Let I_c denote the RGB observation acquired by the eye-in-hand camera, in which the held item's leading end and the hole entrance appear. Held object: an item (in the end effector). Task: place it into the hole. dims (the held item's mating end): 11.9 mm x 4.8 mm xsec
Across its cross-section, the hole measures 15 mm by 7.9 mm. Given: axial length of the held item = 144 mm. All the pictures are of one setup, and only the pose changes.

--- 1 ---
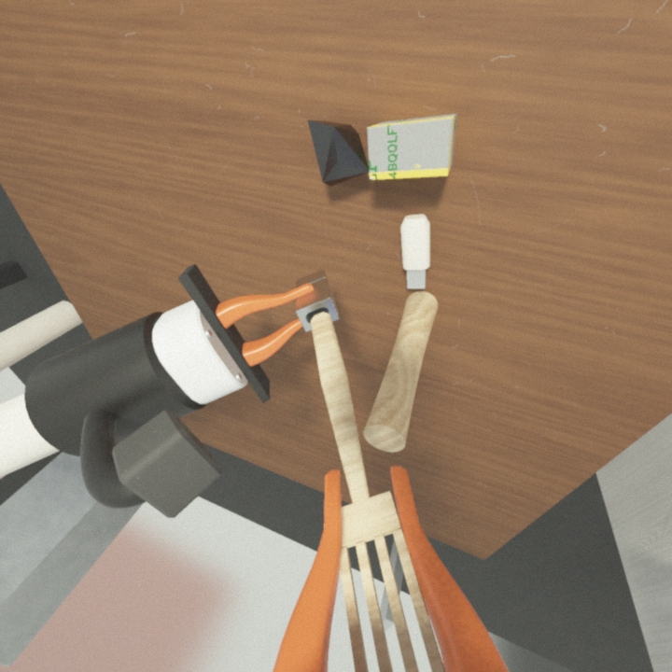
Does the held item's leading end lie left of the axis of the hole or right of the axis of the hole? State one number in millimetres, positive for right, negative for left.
1.2
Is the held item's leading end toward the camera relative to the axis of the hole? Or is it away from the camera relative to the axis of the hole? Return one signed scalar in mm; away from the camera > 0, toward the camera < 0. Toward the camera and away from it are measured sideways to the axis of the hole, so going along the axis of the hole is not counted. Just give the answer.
-3.0

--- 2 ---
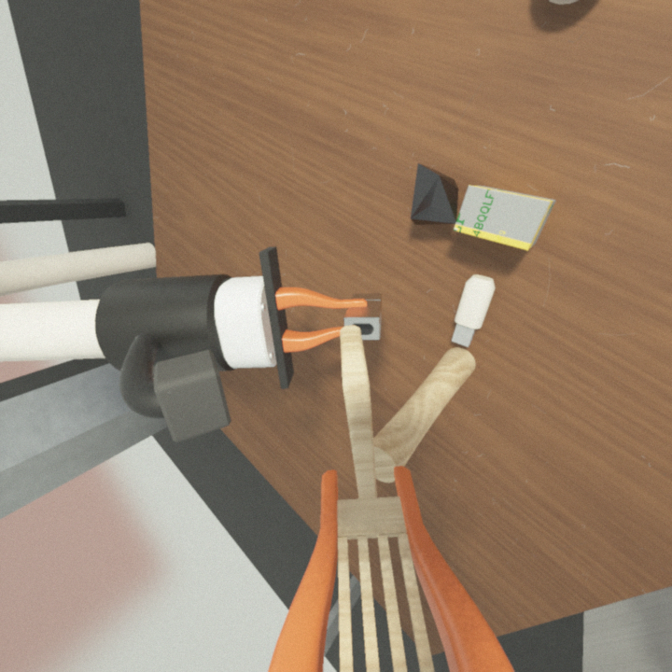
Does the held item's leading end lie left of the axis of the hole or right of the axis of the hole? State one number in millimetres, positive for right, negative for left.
-7.3
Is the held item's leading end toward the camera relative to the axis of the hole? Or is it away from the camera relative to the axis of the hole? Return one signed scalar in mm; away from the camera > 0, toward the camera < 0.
-4.0

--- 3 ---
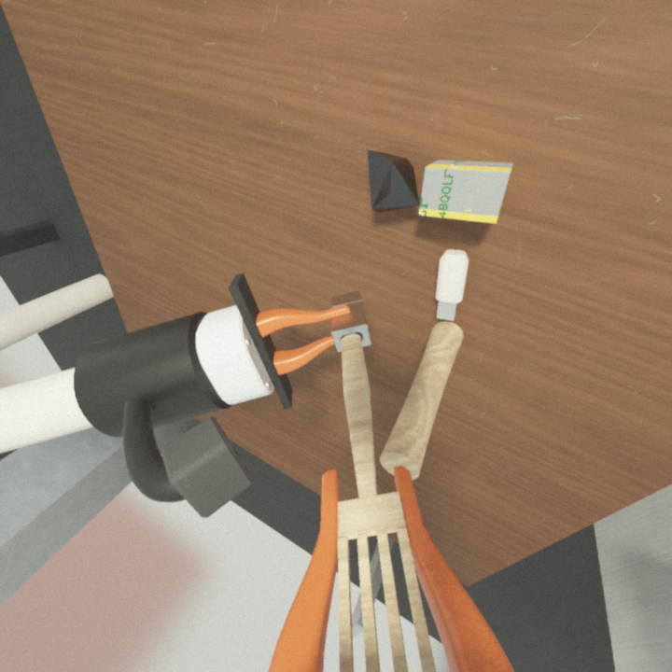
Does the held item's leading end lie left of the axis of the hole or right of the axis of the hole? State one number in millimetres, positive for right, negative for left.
-0.5
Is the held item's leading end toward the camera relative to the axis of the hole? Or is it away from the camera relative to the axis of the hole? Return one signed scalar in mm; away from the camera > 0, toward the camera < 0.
-4.9

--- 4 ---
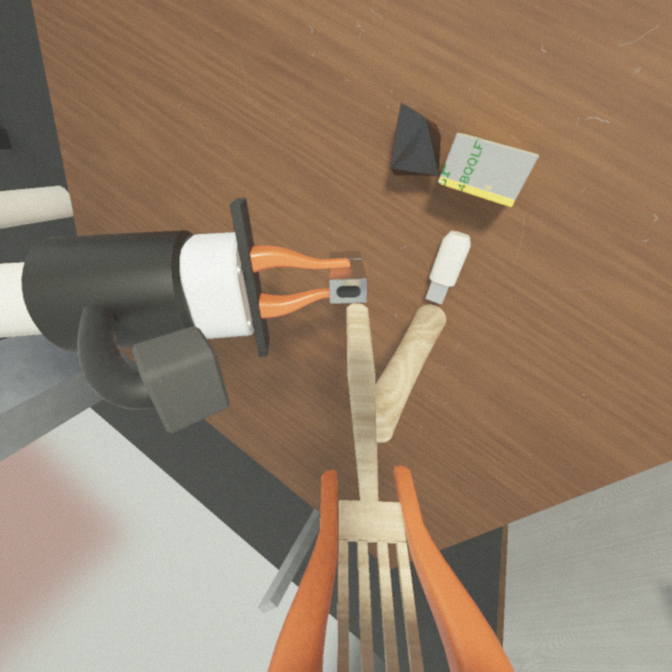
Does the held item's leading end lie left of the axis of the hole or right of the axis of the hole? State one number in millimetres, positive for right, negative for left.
3.8
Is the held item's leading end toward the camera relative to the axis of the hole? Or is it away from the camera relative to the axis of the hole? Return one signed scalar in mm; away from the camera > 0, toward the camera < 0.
3.3

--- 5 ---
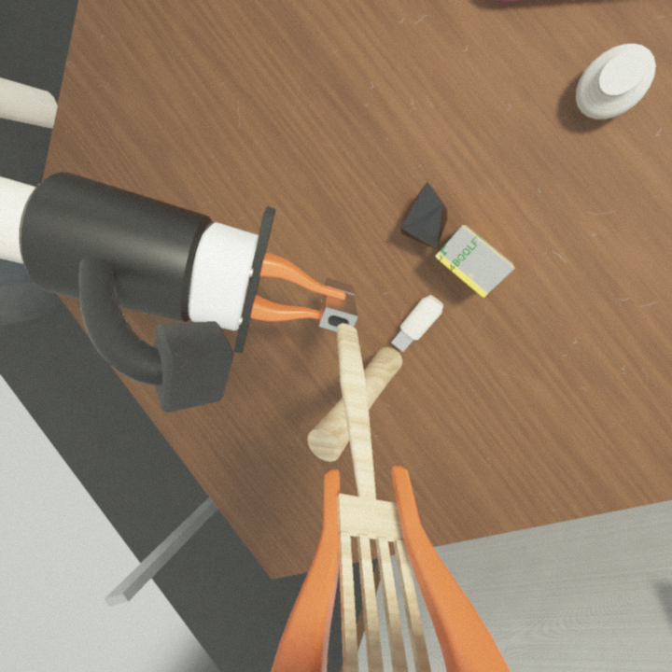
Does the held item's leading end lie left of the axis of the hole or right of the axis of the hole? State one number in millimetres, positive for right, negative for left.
4.8
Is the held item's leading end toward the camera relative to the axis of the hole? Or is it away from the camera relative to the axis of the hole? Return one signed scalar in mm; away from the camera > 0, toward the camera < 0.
-8.4

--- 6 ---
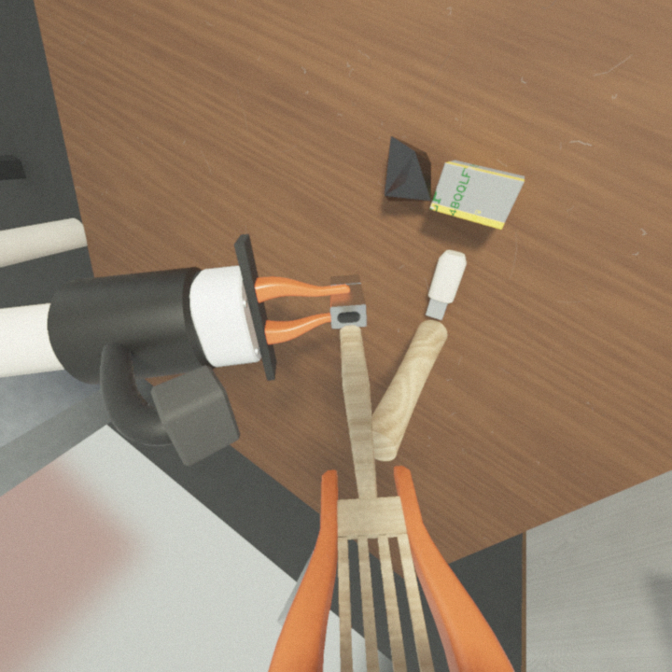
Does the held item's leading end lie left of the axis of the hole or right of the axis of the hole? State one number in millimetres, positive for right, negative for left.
0.0
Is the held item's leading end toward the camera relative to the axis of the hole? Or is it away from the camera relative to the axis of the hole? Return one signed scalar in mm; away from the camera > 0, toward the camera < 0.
0.0

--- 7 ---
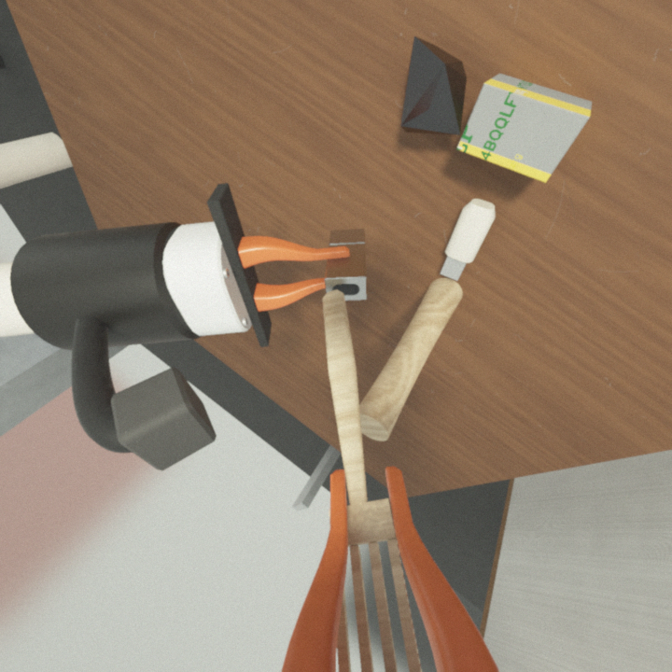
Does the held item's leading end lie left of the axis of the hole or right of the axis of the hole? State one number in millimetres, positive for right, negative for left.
-7.1
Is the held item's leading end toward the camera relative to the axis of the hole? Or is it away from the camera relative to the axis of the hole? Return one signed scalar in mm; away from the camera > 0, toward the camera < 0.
0.7
